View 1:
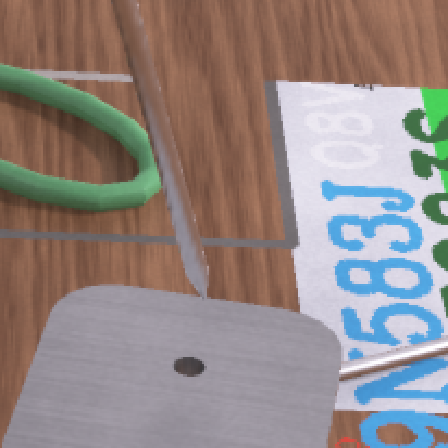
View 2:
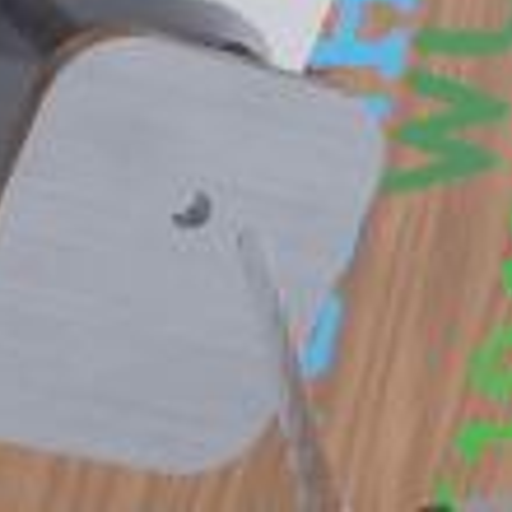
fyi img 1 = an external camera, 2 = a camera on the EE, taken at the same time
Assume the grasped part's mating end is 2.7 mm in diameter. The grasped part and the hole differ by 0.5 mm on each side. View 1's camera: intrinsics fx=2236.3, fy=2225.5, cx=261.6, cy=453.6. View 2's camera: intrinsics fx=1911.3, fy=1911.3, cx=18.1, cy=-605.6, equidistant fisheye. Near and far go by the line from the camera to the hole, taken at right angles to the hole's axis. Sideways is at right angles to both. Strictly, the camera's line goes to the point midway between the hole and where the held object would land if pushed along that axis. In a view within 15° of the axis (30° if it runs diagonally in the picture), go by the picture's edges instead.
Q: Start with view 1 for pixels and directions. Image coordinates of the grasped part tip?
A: [204, 298]

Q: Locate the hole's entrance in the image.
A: [189, 366]

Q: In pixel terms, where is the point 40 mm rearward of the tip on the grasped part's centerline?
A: [124, 3]

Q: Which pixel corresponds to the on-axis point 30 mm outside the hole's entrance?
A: [208, 146]

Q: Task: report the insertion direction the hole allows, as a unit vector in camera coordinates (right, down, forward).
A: [-0.09, 0.77, 0.63]

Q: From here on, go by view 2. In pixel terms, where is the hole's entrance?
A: [192, 210]

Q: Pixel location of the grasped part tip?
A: [245, 224]

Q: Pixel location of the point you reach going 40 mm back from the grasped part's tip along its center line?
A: [311, 463]

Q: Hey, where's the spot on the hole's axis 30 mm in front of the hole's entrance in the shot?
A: [335, 355]

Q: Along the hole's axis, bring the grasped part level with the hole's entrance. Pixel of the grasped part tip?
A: [209, 189]

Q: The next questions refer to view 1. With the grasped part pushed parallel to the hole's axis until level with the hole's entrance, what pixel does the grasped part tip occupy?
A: [199, 356]

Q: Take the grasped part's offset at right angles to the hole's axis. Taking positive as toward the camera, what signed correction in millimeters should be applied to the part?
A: +2 mm

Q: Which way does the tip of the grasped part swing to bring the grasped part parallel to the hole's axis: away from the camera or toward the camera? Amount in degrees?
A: Toward, 5 deg

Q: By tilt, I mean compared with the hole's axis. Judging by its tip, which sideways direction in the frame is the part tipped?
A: Right

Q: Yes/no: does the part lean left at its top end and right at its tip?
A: yes
